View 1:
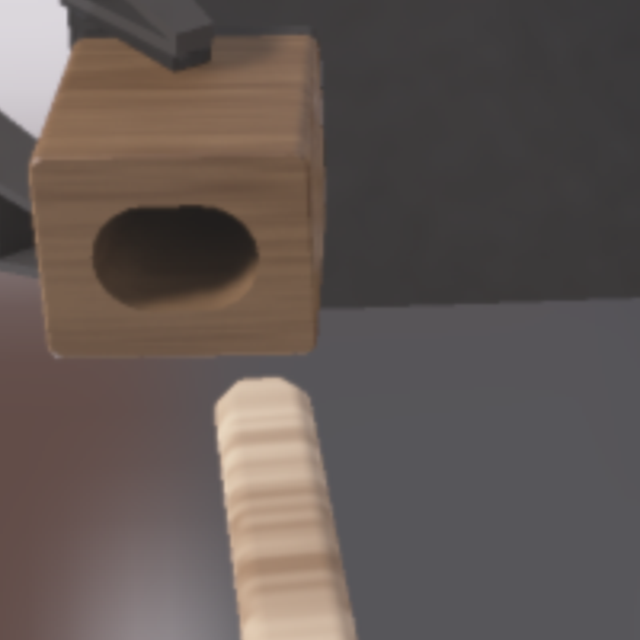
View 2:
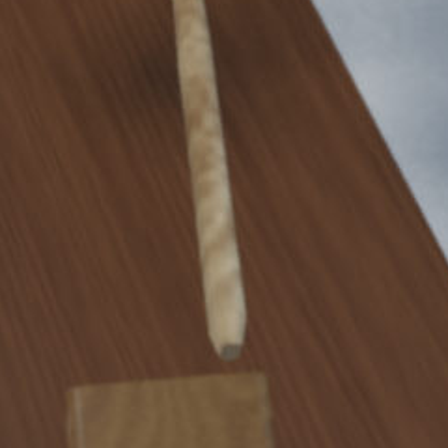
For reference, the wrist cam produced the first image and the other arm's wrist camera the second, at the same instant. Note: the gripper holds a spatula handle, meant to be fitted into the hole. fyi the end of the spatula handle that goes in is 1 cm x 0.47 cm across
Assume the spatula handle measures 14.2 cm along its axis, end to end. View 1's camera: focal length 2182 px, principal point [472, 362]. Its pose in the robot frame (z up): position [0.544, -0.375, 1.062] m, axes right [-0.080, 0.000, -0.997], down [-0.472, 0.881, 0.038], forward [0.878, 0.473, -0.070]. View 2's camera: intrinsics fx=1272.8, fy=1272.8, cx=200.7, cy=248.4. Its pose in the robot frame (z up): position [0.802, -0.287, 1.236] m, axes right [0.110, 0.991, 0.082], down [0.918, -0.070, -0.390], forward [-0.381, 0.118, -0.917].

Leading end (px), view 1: [260, 390]
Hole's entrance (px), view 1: [175, 259]
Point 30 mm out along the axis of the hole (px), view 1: [148, 394]
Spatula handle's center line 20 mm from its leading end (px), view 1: [276, 489]
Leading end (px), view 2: [230, 351]
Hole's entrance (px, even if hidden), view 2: [160, 406]
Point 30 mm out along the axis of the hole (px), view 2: [139, 193]
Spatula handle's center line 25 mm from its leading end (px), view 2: [211, 196]
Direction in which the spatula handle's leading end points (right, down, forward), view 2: [0.10, 0.88, -0.46]
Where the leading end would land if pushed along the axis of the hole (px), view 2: [238, 414]
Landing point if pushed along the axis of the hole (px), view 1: [264, 350]

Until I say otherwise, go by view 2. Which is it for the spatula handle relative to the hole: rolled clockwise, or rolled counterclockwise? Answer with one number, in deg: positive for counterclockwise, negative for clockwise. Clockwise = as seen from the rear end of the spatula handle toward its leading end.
0

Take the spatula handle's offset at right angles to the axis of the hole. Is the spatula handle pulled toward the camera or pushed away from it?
pushed

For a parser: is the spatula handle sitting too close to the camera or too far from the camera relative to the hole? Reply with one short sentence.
It is too far from the camera.

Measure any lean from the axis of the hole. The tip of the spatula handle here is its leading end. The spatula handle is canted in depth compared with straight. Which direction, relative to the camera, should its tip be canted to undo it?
Away from the camera

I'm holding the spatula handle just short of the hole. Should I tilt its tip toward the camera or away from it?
Away from the camera.

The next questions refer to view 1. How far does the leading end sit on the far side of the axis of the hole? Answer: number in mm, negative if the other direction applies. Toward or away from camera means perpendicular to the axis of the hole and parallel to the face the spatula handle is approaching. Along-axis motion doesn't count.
9.4

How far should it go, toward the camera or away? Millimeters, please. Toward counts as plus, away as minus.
+9.4 mm
